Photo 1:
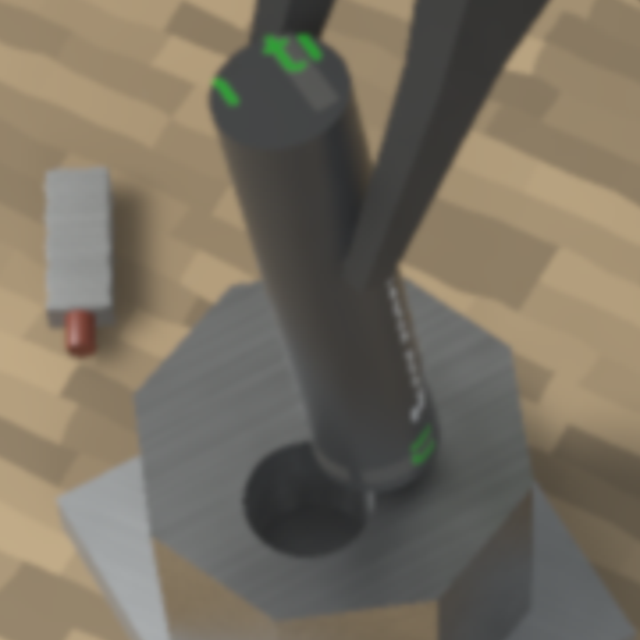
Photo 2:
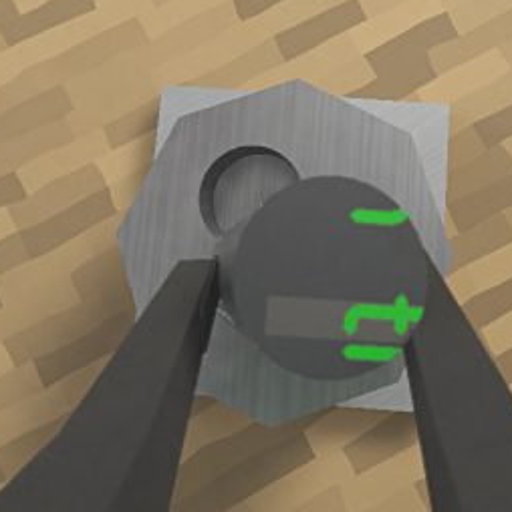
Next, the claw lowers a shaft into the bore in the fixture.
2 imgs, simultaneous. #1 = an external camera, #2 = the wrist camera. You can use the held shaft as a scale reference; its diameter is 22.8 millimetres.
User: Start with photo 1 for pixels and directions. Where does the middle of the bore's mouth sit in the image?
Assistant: [307, 499]

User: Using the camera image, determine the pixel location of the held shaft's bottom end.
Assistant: [377, 438]

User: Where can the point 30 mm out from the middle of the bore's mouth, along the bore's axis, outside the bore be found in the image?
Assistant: [299, 418]

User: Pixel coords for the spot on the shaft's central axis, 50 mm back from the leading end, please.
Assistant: [329, 269]

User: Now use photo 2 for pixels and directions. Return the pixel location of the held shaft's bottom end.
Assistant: [258, 275]

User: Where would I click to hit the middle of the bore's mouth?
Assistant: [251, 197]

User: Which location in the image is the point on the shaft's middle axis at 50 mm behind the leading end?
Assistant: [285, 275]

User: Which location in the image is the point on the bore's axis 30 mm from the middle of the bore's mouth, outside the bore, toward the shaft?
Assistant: [237, 192]

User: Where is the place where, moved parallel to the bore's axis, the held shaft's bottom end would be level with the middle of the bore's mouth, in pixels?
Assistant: [259, 274]

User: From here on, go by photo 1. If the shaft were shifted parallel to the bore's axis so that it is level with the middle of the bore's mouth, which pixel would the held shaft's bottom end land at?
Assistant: [378, 444]

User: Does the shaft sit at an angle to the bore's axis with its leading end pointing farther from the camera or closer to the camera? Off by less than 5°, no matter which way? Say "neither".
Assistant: Closer

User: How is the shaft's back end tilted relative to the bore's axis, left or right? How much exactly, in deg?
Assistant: Left, 7°

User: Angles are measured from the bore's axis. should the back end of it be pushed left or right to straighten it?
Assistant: right

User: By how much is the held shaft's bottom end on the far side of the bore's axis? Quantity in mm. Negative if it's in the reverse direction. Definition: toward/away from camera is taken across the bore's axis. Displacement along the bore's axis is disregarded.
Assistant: 10

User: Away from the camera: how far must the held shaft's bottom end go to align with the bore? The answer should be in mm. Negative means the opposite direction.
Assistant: -10
